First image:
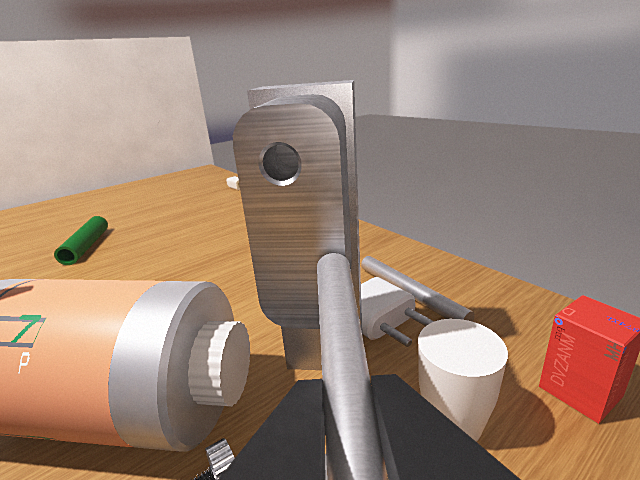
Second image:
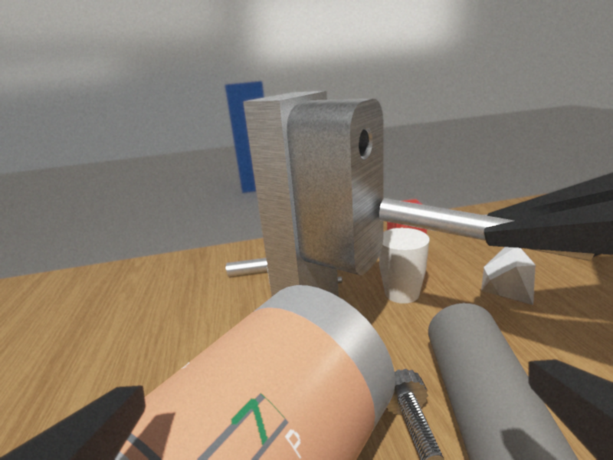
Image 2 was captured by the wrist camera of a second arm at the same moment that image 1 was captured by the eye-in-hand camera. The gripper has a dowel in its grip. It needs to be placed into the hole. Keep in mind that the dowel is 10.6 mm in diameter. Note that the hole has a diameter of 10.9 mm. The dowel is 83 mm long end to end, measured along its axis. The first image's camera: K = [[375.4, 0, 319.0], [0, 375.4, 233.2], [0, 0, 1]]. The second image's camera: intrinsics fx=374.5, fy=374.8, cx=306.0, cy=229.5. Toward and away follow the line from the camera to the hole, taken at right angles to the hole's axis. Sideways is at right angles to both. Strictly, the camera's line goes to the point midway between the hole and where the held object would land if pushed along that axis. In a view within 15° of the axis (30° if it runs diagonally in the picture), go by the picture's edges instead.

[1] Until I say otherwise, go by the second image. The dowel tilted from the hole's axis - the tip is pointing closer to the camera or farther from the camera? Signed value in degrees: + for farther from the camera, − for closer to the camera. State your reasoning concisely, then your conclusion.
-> If it were straight, the dowel would be seen about 68° from end-on
It's seen about 78° from end-on
Its tail end leans 78 - 68 = 10° farther from the camera, so its tip points closer to the camera
Final answer: -10
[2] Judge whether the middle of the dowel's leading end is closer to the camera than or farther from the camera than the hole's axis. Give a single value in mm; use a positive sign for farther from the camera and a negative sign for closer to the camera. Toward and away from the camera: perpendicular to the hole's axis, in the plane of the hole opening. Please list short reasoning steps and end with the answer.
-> The second image: tip at (382, 209), hole at (365, 143)
The first image: tip at (333, 266), hole at (279, 164)
Let g be the gap along the axis, d the offset away from the second image's camera, and s the offset downward in the second image
s ≈ 27.9 mm
In the second image it looks 10.1 mm out along the axis: 0.9 g + 0.43 d - 0.04 s = 10.1
In the first image it looks 34.0 mm across the axis (right is positive): 0.89 d + 0.46 s = 34.0
Solving: g = 1.1 mm, d = 23.8 mm
Final answer: 23.8
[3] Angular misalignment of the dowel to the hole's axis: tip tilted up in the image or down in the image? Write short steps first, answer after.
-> Tip at (382, 209)
30 mm back along its center line: (448, 221)
If it were straight, that would be at (447, 218)
The difference has a component of 3.7 px down in the image
At about 2.29 px/mm, that's 3.7 / 2.29 = 1.6 mm
Its tail end leans asin(1.6 / 30) = 3° that way, so its tip points up in the image
Final answer: up
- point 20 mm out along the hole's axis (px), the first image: (262, 184)
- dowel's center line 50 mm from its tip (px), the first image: (349, 406)
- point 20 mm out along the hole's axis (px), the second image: (413, 145)
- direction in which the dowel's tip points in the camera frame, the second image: [-0.90, -0.20, 0.38]
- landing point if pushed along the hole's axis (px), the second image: (380, 208)
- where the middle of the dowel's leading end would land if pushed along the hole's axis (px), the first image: (333, 265)
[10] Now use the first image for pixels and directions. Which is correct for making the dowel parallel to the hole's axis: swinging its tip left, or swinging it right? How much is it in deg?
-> right, 10°
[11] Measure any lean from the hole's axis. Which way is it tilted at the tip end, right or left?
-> left
